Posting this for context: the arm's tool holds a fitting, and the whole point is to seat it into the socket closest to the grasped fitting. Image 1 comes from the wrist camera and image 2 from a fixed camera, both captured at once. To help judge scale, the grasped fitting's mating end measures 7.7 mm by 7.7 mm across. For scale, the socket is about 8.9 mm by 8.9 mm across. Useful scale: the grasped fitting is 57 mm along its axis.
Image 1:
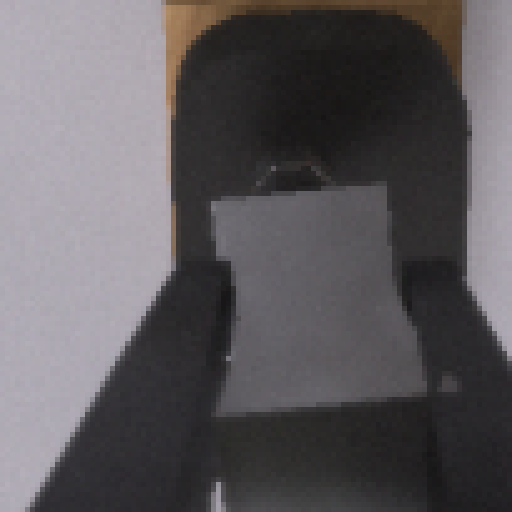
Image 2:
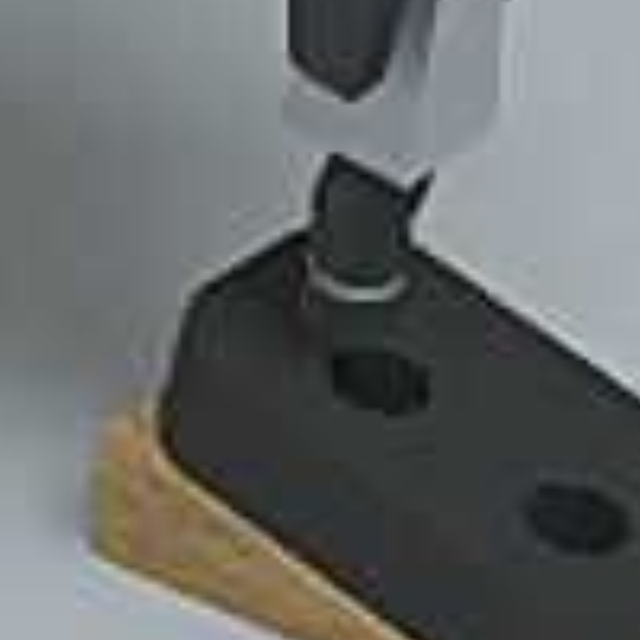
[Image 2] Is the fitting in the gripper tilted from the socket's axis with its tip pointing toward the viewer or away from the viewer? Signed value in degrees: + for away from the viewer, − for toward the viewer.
-3.2

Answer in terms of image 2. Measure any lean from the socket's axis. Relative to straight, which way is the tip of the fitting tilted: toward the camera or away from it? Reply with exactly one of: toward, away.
toward

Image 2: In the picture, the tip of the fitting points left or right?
right

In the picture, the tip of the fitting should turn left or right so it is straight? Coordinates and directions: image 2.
left

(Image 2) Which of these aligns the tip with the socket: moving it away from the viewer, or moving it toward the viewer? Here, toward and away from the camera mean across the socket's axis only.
Toward

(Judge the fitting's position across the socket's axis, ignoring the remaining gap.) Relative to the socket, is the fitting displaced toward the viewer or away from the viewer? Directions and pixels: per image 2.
Away from the viewer

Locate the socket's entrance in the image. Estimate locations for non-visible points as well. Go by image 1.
(290, 218)

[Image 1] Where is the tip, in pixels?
(290, 184)

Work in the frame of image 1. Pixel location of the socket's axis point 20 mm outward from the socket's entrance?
(298, 317)

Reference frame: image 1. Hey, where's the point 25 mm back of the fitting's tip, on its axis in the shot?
(308, 287)

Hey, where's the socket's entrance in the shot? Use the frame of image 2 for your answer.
(379, 378)

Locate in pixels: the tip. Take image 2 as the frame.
(343, 325)

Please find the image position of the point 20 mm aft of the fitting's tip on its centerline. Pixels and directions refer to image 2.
(384, 133)

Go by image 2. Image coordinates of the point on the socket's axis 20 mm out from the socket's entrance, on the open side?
(433, 199)

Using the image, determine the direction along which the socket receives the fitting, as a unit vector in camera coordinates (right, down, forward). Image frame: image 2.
[-0.22, 0.76, 0.61]

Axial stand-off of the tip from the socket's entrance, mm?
2.7 mm

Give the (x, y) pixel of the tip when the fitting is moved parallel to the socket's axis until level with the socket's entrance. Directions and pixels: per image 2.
(336, 348)

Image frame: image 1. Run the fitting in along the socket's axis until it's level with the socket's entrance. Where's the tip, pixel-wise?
(289, 173)

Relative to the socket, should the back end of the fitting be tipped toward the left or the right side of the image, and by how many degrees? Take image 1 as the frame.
Toward the left side, 1.5 degrees
